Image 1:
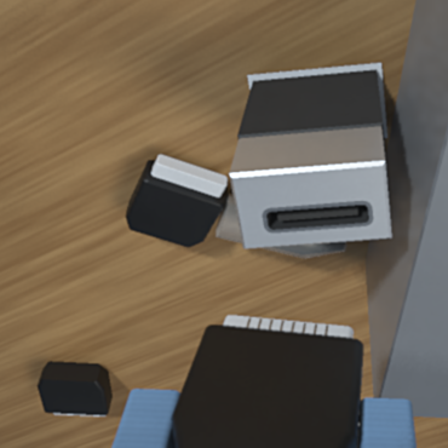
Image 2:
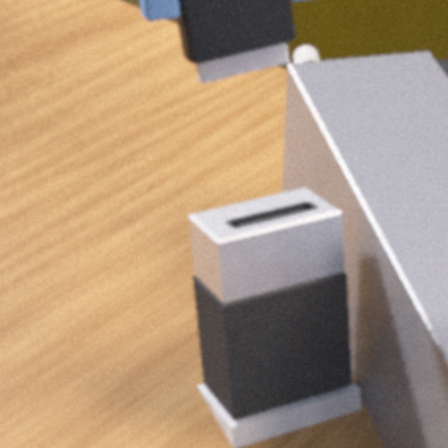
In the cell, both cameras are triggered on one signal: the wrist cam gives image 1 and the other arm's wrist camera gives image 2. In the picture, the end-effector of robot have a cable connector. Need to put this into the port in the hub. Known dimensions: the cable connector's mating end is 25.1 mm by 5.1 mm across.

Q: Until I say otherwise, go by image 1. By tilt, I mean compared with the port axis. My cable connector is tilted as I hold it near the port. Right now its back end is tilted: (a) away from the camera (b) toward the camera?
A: b
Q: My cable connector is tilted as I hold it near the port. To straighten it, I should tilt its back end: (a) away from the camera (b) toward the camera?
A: a
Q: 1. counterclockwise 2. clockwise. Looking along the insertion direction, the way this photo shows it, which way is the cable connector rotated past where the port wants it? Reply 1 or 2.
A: 2
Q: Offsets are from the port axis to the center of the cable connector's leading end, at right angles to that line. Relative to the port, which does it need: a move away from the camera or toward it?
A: away
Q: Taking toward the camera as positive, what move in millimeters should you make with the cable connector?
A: -2.0 mm
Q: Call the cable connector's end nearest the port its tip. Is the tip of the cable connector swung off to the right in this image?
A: Yes.
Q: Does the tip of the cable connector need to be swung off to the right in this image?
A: No.
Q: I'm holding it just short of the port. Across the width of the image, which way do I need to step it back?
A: To the right.
